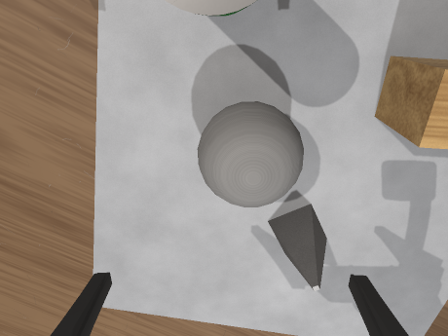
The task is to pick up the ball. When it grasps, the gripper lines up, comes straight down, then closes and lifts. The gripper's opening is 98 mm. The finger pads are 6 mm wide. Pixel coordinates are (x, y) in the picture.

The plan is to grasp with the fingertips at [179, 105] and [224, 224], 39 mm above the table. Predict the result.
A finger catches its edge, and pushes it aside.
